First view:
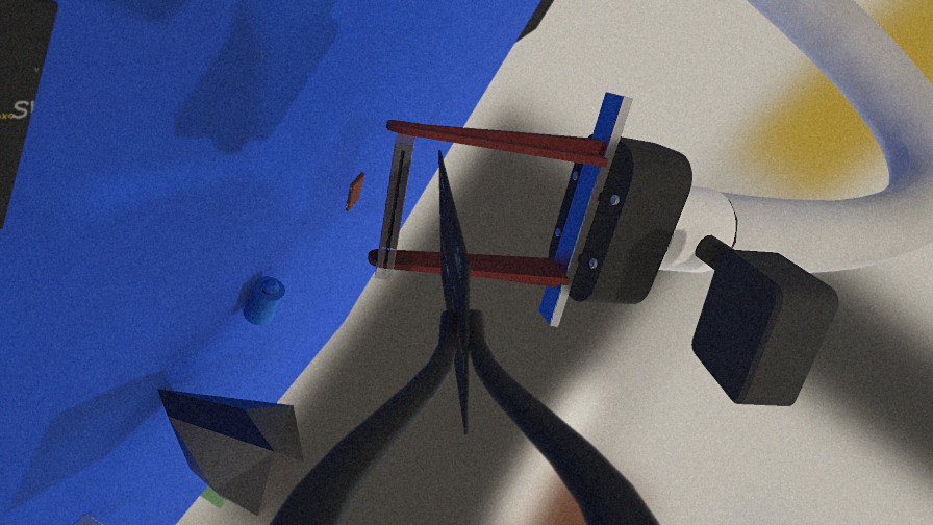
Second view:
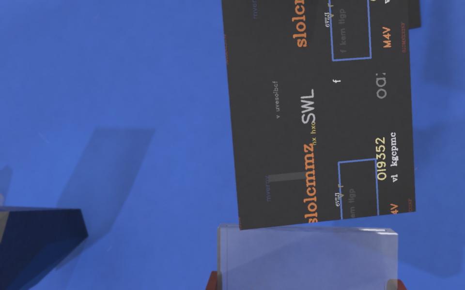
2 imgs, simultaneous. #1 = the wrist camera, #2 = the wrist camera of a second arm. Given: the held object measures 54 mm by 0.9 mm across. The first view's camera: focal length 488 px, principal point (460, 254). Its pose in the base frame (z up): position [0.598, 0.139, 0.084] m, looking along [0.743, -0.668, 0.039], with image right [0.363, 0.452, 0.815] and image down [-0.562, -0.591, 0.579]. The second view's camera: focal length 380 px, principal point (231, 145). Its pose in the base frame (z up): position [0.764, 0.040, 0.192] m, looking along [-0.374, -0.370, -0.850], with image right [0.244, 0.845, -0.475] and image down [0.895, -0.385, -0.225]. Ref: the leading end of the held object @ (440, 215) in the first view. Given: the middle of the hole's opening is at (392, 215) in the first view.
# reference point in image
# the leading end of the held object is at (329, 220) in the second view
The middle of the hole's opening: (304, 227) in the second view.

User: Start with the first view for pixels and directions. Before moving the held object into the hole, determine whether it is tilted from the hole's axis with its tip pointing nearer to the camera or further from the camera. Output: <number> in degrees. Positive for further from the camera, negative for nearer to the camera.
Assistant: -5

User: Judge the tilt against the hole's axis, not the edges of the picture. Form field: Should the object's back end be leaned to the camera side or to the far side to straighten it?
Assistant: The back end should be leaned 5° to the camera side.

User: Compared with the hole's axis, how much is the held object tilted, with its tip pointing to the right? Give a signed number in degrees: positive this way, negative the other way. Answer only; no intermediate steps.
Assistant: -4

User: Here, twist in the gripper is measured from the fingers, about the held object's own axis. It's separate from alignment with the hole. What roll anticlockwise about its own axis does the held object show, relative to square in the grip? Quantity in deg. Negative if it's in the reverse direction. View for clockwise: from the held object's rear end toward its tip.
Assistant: -1

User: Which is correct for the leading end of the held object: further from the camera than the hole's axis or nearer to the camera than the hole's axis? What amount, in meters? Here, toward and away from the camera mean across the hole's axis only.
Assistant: nearer, 0.0043 m

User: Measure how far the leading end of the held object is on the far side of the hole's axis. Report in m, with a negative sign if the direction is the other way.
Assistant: -0.0043

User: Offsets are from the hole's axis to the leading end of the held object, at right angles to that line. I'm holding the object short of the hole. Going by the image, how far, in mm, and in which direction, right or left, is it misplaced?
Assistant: 19.3 mm, right

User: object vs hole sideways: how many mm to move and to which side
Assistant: 19.3 mm, left

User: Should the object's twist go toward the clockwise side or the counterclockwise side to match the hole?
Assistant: clockwise

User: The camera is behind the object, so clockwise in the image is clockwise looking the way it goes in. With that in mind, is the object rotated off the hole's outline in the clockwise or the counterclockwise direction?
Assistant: It's rotated off in the counterclockwise direction.
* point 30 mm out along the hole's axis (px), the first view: (386, 243)
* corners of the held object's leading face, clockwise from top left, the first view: (438, 153), (440, 153), (442, 270), (440, 270)
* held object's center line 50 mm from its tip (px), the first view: (452, 281)
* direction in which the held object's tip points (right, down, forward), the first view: [-0.11, -0.48, 0.87]
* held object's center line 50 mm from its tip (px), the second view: (319, 51)
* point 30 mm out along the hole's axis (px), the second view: (304, 142)
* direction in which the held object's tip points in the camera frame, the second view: [0.08, 0.99, 0.08]
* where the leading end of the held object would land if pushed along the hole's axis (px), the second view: (328, 243)
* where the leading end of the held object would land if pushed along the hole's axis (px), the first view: (440, 210)

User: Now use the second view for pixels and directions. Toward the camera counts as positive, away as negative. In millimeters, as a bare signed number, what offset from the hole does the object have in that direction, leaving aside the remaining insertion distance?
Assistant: 18.2

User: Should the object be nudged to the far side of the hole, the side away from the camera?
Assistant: Yes
